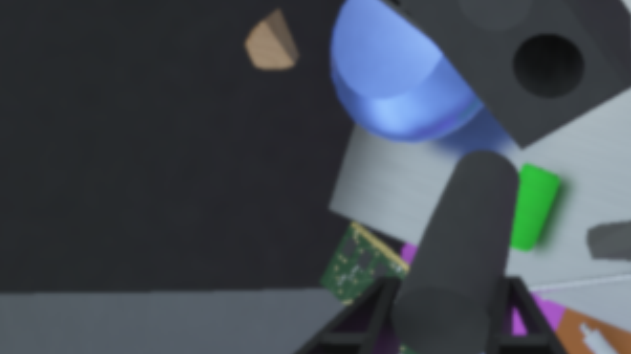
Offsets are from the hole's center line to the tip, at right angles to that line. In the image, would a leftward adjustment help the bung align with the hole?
No

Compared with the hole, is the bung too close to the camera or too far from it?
Too far

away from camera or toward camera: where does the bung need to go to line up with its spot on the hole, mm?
toward camera, 9 mm

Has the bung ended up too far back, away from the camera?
Yes

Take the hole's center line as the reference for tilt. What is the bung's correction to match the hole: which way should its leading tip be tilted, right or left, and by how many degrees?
Left, 2 degrees

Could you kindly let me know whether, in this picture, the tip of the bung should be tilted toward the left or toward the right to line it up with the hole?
The tip should be tilted toward the left.

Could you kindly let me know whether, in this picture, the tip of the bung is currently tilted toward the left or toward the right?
The tip is tilted toward the right.
